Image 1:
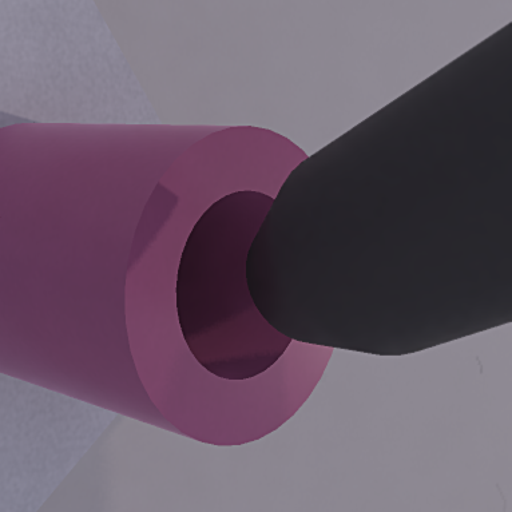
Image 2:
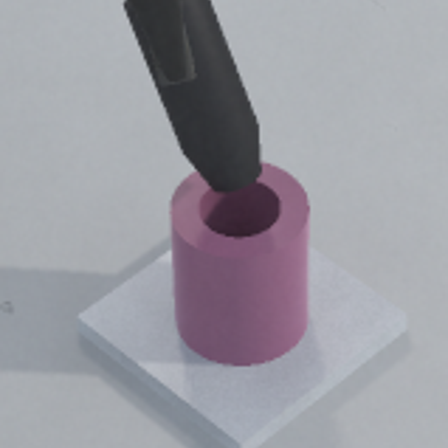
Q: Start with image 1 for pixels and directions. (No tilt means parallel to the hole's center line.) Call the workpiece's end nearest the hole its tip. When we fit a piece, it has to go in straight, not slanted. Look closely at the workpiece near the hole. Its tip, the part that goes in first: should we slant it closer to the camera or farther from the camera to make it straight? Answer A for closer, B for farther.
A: A
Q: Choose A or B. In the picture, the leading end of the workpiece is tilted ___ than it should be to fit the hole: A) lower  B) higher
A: A
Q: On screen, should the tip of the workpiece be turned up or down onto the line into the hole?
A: up
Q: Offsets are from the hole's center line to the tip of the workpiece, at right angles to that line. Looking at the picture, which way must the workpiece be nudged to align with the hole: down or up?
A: Down
